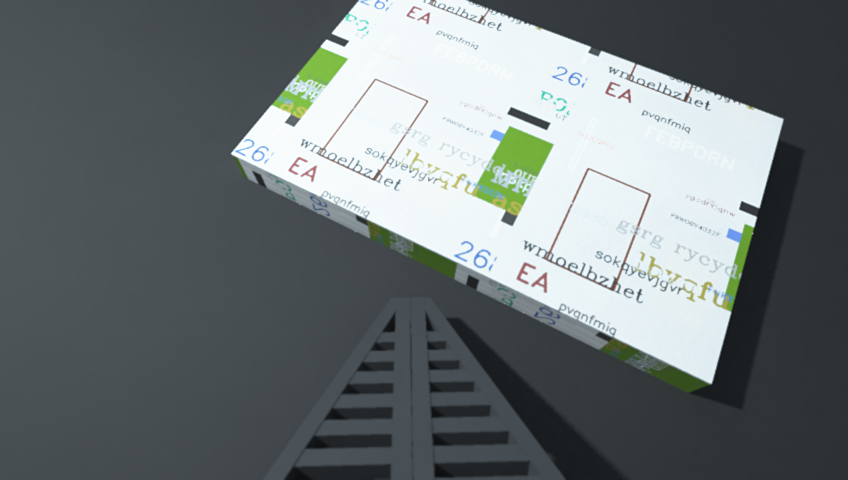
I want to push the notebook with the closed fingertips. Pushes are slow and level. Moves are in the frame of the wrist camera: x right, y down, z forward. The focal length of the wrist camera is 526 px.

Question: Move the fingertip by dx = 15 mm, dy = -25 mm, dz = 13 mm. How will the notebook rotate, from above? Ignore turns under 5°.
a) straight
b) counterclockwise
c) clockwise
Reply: a

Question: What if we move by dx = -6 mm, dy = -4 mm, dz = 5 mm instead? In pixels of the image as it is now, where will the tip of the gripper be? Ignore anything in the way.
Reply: (387, 290)
